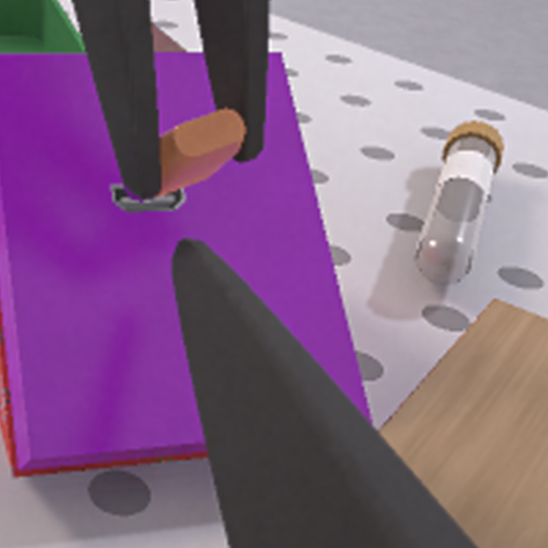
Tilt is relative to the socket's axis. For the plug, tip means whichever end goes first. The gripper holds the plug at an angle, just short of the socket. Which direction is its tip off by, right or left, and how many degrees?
Left, 2 degrees
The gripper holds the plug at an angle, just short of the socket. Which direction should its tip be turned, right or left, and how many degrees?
Right, 2 degrees
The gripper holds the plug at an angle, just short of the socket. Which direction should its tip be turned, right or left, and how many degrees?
Right, 2 degrees
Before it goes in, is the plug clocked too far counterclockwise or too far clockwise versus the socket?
counterclockwise
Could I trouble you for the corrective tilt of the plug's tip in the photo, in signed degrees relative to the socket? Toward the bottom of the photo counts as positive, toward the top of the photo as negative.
+5°
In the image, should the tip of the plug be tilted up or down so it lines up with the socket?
down
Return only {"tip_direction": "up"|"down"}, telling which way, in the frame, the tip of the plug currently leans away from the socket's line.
{"tip_direction": "up"}
